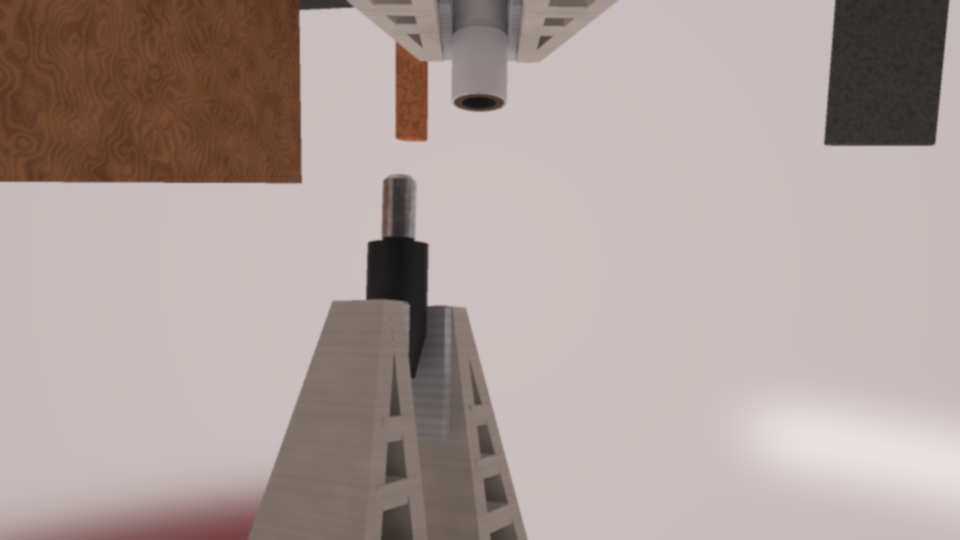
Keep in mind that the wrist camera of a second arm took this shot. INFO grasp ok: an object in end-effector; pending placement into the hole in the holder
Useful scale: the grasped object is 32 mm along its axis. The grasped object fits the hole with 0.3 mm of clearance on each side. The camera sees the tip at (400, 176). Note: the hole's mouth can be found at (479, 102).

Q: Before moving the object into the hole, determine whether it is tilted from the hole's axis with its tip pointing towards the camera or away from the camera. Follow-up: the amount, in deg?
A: 0.0°
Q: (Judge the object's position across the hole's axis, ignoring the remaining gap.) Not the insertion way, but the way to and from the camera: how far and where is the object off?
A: 8.8 mm too close to the camera
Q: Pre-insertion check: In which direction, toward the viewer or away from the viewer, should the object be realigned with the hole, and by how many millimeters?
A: Away from the viewer, 8.8 mm
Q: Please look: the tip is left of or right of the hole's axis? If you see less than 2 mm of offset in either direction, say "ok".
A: Left
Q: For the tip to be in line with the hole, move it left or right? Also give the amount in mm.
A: 13.2 mm right
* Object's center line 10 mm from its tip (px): (398, 237)
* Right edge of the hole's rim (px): (496, 103)
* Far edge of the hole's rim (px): (478, 108)
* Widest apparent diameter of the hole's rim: 34 px
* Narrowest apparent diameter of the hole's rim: 12 px
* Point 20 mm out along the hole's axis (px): (477, 213)
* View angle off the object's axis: 76.5°
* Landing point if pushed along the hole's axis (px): (402, 81)
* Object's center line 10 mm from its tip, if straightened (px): (398, 237)
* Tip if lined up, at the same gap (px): (478, 190)
